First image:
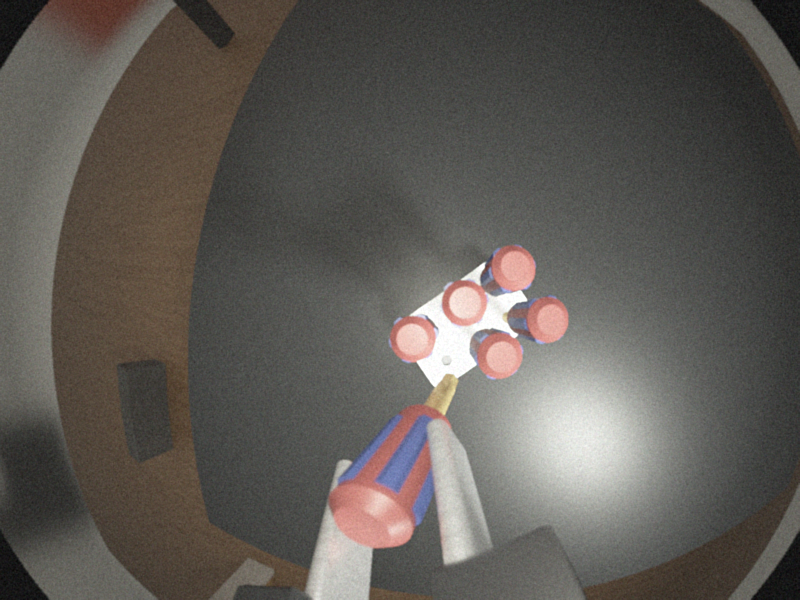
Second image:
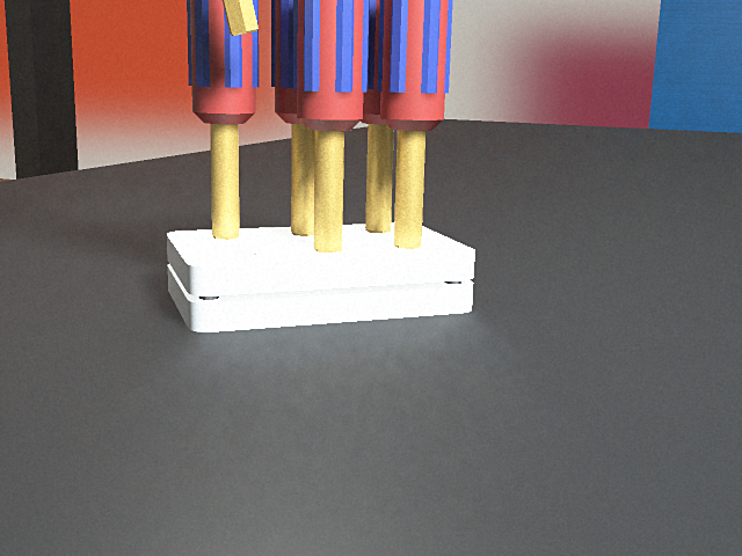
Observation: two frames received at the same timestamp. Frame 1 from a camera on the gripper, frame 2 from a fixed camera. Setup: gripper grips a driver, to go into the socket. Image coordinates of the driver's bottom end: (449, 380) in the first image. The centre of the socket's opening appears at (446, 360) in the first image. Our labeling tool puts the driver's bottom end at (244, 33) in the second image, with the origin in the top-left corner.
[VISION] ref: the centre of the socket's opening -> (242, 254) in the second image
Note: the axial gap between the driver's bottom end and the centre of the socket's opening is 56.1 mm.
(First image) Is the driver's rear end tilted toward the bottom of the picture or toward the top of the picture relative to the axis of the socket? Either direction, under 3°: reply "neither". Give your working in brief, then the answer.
Leading end at (449, 380)
50 mm back along its center line: (417, 439)
If it were straight, that would be at (453, 422)
The difference has a component of 20.3 px toward the bottom of the picture
At about 3.31 px/mm, that's 20.3 / 3.31 = 6.1 mm
Its rear end leans asin(6.1 / 50) = 7° that way, so its leading end points toward the top of the picture
Answer: Down
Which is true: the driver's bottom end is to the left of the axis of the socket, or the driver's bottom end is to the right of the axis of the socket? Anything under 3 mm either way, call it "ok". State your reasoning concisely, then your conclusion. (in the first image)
Leading end at (449, 380), socket at (446, 360)
Gap along the axis ≈ 56.1 mm
Pushed straight in, it lands at (447, 359)
Its miss has a component of 1.2 px to the right
Scale that way ≈ 1.6 px/mm
Offset = 1.2 / 1.6 = 0.7 mm
Answer: ok
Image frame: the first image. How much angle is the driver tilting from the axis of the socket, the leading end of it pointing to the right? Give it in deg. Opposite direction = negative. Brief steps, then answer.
Leading end at (449, 380)
50 mm back along its center line: (417, 439)
If it were straight, that would be at (453, 422)
The difference has a component of 35.6 px to the left
At about 3.72 px/mm, that's 35.6 / 3.72 = 9.6 mm
Its rear end leans asin(9.6 / 50) = 11° that way, so its leading end points to the right
Answer: 11
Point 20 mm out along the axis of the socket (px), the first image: (447, 366)
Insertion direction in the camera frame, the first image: [0.15, 0.05, 0.99]
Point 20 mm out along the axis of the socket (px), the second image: (242, 178)
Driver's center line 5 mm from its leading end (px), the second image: (239, 12)
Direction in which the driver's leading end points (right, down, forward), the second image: [0.19, 0.94, 0.30]
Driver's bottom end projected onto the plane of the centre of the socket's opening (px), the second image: (246, 254)
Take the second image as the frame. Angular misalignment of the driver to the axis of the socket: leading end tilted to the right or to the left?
Right
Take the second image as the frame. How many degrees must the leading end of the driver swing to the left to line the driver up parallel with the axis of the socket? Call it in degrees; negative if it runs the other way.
13
